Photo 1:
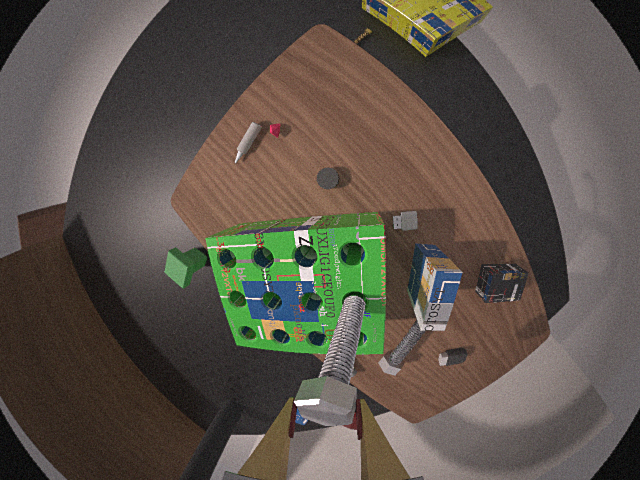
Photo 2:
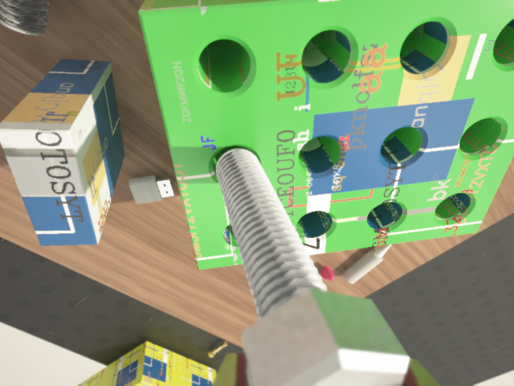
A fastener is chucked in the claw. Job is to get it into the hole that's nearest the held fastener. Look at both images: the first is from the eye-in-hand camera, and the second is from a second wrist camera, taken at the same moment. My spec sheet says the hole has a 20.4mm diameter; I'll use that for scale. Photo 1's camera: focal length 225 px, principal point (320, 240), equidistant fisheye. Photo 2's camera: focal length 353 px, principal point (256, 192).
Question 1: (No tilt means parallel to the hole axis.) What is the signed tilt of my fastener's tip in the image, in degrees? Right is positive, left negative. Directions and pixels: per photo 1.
6°
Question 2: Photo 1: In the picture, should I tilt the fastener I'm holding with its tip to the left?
Yes
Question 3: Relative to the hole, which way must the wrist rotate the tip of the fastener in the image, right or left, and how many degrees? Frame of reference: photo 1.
Left, 6 degrees
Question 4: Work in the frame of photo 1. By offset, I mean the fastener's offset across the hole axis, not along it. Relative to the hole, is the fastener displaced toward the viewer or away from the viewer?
Away from the viewer
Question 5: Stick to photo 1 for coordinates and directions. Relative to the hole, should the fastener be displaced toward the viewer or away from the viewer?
Toward the viewer
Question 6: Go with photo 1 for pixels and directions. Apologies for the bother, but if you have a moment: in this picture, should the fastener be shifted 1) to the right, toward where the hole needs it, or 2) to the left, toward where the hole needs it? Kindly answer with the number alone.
1
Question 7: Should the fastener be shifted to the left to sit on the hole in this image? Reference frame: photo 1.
No
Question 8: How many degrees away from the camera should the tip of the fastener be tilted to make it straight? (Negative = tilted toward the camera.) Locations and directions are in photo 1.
6°
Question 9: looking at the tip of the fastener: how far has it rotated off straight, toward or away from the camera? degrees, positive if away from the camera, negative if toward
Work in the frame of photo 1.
-6°
